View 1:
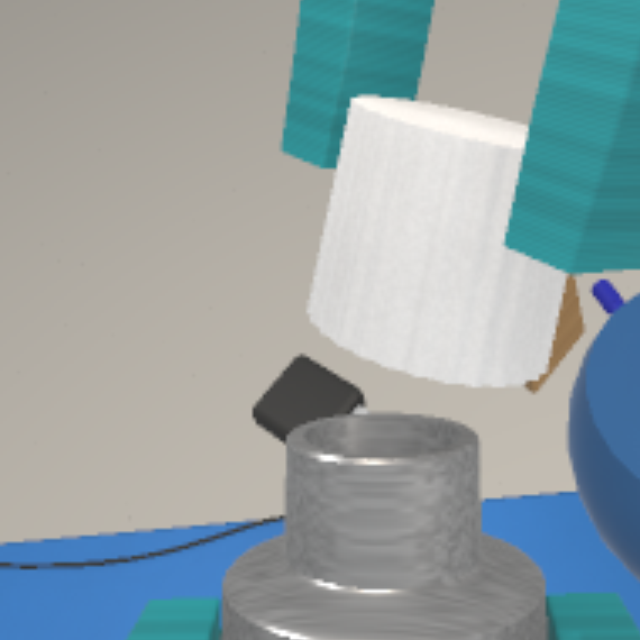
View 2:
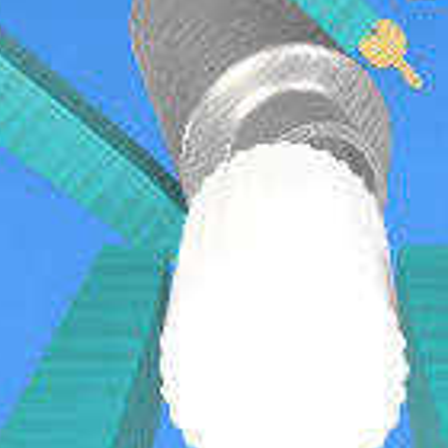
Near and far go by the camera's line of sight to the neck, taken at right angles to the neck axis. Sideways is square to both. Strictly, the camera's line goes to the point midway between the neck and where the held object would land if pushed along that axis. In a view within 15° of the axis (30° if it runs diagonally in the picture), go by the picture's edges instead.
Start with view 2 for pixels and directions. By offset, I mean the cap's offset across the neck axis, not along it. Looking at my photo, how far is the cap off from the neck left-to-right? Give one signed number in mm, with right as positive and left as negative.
-9 mm
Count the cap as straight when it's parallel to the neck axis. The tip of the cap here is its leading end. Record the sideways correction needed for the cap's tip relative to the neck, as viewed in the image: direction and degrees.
Left, 15°
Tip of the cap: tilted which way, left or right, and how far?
15° to the right
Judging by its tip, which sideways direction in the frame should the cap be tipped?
Left
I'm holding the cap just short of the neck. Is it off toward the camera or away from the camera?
It's off toward the camera.
